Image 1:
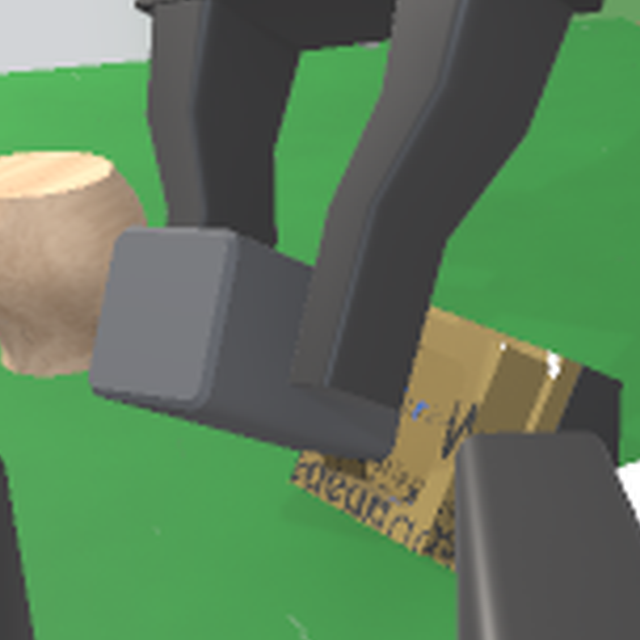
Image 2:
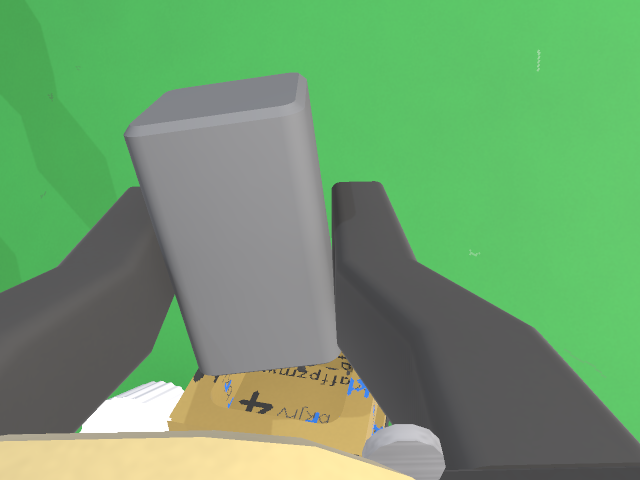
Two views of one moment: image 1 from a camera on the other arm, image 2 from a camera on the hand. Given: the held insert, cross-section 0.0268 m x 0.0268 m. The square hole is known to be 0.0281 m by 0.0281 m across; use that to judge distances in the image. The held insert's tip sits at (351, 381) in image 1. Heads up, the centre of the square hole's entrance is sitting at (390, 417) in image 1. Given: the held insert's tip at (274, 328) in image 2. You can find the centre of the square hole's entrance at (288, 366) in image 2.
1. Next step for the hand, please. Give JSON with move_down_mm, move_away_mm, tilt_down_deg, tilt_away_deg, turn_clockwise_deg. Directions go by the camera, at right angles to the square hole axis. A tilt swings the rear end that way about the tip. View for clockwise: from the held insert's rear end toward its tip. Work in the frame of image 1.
{"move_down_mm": 3.6, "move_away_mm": 1.5, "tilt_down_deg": 0, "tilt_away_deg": 7, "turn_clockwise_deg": 13}
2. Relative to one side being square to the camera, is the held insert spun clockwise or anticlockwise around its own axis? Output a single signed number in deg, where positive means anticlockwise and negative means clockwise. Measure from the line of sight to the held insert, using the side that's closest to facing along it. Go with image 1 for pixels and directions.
+10
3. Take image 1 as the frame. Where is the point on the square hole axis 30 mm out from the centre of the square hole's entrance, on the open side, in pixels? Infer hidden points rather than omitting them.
(269, 375)
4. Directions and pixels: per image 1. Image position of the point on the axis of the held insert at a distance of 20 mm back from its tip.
(275, 355)
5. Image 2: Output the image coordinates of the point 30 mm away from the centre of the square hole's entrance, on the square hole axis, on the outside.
(281, 249)
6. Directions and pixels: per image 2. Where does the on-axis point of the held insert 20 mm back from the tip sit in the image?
(255, 242)
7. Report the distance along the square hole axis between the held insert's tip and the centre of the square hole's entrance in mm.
13.4 mm
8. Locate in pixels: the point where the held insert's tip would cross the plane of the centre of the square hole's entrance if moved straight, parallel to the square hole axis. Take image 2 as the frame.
(278, 377)
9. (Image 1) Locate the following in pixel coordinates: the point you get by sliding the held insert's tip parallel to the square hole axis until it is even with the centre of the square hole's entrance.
(403, 400)
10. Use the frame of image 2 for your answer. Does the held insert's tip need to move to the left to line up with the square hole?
no
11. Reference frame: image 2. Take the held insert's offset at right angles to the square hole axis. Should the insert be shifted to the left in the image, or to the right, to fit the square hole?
It should be shifted to the right.
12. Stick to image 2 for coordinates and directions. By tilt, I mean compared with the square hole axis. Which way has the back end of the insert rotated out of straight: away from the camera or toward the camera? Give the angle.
Away from the camera, 2°
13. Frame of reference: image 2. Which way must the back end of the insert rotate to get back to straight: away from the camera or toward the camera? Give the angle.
Toward the camera, 2°
